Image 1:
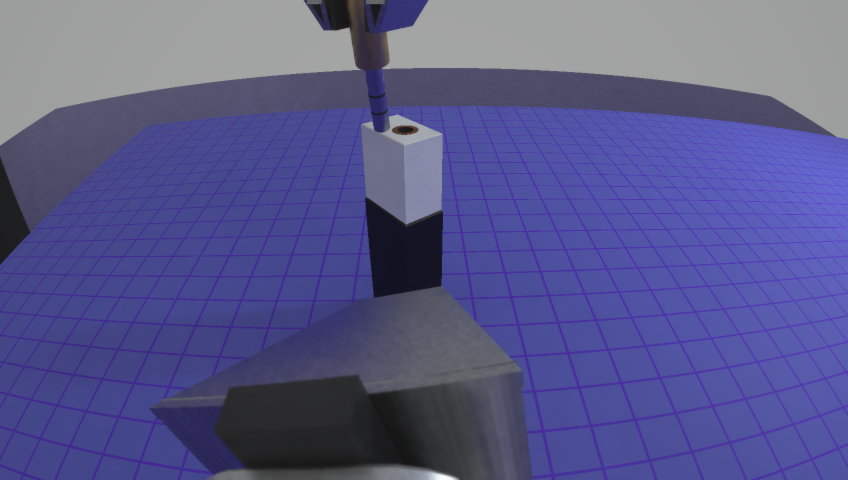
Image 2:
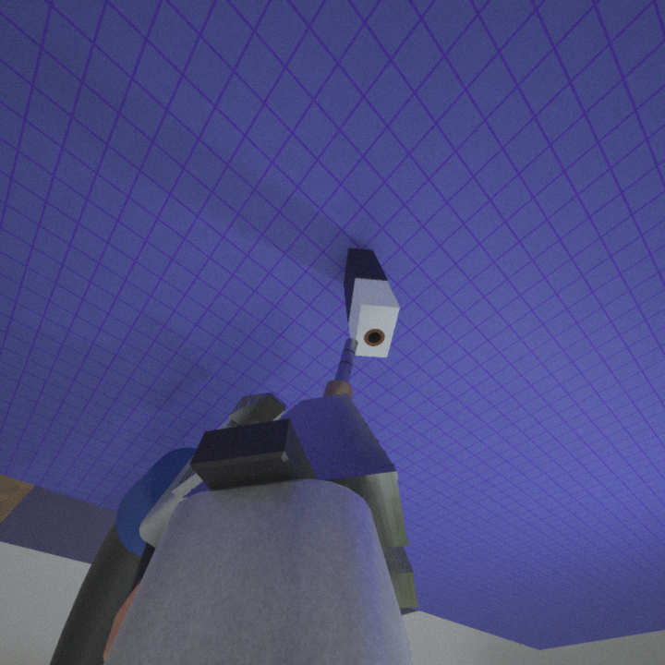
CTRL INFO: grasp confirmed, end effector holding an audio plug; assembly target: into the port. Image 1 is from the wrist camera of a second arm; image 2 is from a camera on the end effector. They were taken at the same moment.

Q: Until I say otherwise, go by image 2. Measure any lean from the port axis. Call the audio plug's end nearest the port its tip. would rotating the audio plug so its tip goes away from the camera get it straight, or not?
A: yes
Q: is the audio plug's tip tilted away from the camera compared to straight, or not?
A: no
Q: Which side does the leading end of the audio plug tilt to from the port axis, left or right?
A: right
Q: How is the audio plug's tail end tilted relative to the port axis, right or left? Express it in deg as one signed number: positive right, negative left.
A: -15.6
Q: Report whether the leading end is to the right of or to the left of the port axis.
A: left
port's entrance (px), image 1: (405, 129)
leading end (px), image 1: (382, 129)
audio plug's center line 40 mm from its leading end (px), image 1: (369, 36)
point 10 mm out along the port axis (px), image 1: (404, 106)
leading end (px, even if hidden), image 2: (352, 341)
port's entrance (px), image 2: (374, 337)
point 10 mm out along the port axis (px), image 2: (377, 348)
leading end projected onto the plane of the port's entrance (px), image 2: (351, 337)
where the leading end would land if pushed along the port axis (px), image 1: (382, 137)
